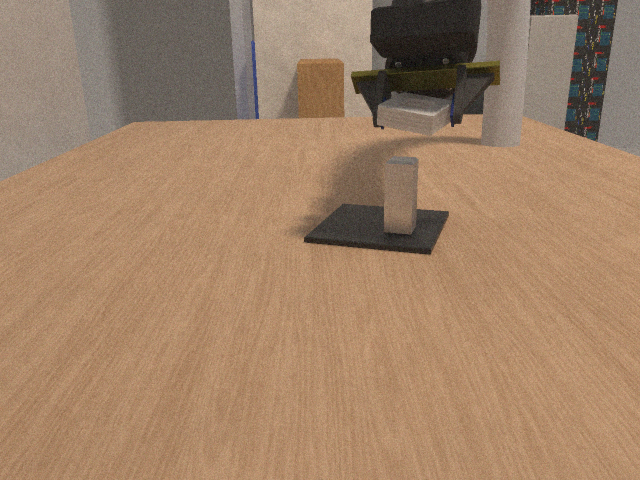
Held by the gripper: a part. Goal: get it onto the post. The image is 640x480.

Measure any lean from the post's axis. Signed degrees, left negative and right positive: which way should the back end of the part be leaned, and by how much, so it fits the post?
-3°
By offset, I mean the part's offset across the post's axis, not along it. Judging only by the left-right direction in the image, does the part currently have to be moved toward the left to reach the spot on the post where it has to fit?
Yes
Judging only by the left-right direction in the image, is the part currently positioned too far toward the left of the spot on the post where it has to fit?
No
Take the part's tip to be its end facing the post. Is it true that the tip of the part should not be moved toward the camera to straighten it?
No
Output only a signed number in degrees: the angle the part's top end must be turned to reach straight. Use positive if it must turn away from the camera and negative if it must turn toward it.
10
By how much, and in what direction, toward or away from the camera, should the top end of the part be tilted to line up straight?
10° away from the camera
